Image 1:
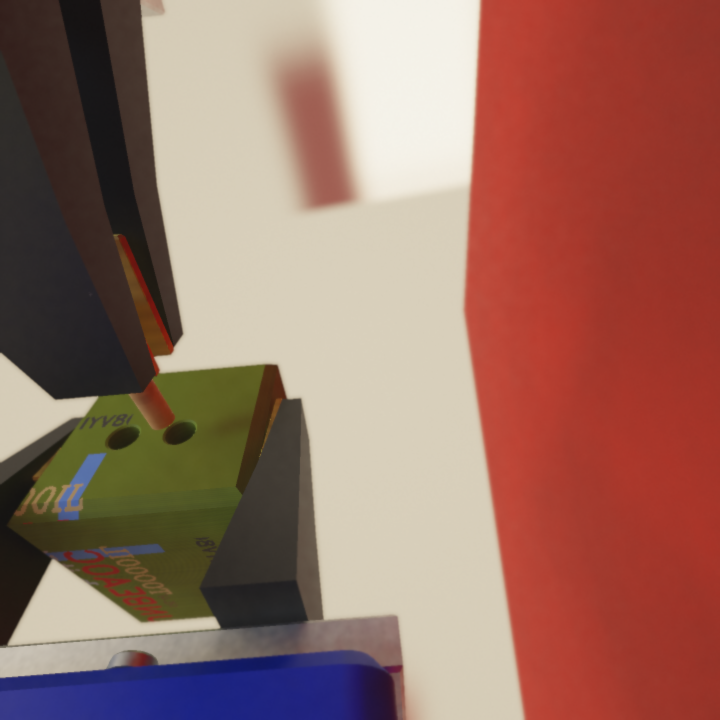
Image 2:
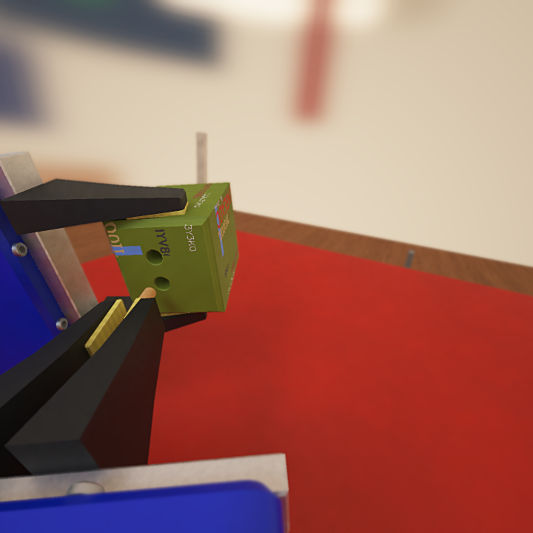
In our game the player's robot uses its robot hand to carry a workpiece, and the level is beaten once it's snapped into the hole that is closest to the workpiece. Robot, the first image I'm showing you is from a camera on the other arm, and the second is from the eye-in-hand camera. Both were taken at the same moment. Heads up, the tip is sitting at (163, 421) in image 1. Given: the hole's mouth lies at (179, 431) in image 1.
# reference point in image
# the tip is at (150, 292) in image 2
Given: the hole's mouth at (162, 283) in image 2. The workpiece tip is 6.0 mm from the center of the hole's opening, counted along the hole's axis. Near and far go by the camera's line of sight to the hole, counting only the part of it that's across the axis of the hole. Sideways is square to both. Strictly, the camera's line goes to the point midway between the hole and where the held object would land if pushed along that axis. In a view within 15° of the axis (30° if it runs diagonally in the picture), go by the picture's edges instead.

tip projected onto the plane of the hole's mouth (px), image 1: (175, 441)
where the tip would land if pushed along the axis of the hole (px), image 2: (156, 283)

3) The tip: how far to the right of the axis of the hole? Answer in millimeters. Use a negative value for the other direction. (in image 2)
-2.0
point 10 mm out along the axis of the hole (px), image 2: (152, 298)

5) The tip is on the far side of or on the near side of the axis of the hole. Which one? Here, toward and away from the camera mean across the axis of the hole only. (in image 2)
far side
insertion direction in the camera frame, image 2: [0.02, -0.50, 0.86]
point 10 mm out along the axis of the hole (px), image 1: (160, 398)
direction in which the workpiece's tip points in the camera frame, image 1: [0.13, 0.79, 0.59]

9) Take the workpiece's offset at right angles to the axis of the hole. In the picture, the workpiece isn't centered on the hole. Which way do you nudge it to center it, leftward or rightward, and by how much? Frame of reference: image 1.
Rightward, 1.6 mm

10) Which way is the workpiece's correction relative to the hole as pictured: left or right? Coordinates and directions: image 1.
Right
